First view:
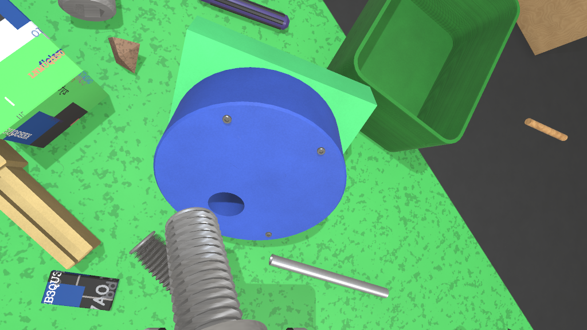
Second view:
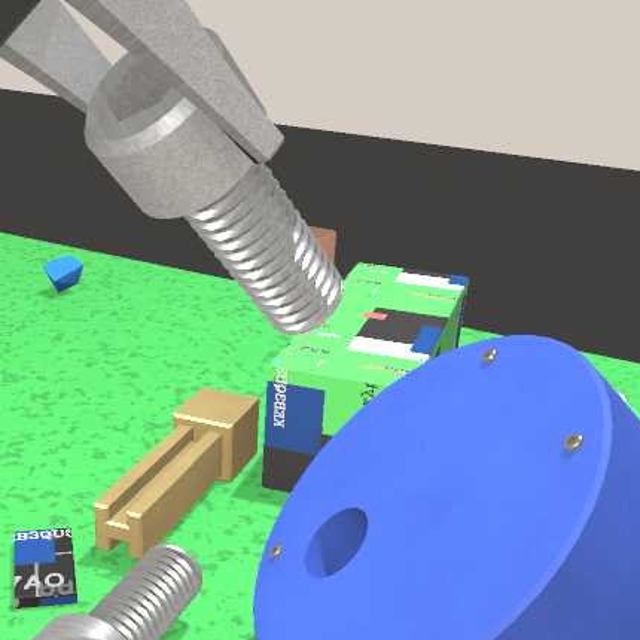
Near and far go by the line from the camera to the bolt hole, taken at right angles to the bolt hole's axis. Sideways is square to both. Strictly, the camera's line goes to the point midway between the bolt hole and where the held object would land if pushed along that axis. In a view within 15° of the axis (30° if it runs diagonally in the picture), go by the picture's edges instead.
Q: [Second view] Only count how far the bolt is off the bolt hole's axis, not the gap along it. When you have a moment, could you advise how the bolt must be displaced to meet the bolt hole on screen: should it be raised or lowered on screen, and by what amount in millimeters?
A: Lowered, 38.7 mm
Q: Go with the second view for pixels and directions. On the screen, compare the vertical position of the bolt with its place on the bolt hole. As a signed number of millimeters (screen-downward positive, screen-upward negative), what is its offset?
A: -38.7 mm
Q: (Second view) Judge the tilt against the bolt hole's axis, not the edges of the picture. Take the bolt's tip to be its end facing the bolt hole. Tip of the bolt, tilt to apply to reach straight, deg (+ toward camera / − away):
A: 21°
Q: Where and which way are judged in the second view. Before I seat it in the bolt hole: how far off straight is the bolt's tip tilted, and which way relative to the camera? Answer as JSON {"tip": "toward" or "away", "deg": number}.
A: {"tip": "away", "deg": 21}
